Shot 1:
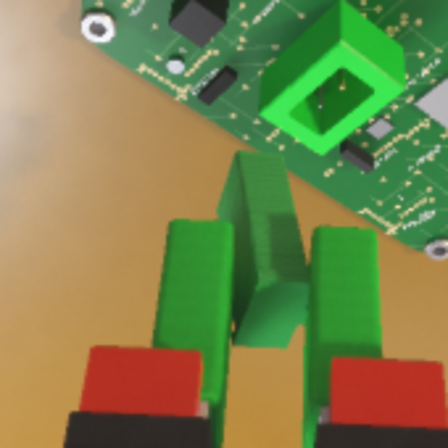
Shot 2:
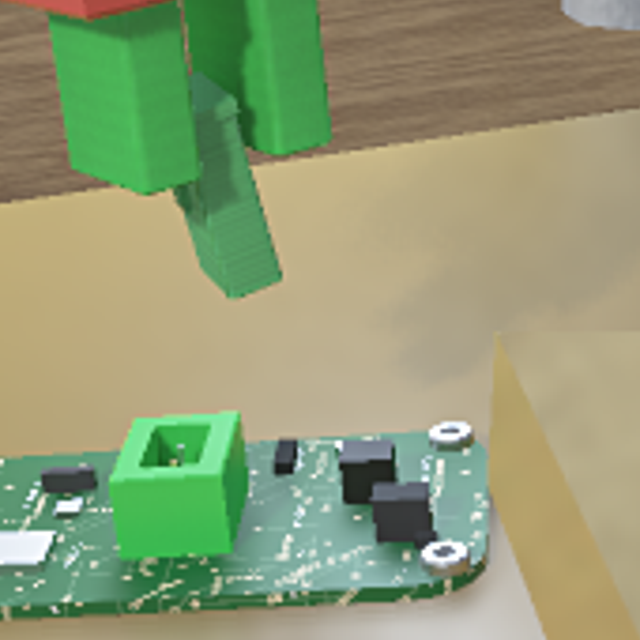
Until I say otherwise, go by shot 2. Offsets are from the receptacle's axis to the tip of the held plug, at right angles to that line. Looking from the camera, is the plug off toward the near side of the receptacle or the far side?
Far side
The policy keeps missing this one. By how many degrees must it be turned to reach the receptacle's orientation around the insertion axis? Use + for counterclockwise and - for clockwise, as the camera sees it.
-25°
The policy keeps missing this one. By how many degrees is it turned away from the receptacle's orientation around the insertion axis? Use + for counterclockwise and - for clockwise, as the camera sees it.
25°
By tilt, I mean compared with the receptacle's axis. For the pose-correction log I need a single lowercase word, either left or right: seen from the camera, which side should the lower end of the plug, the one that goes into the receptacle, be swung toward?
left
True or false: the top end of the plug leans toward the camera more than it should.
True
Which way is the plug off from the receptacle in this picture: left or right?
right
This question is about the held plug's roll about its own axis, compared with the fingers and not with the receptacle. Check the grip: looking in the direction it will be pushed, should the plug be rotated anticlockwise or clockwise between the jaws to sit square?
It should be rotated anticlockwise between the jaws.
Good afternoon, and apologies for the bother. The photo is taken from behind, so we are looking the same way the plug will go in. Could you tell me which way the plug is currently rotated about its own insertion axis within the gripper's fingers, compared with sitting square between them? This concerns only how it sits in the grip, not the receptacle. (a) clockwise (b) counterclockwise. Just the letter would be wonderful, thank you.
a
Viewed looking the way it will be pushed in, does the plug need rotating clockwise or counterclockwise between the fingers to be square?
counterclockwise
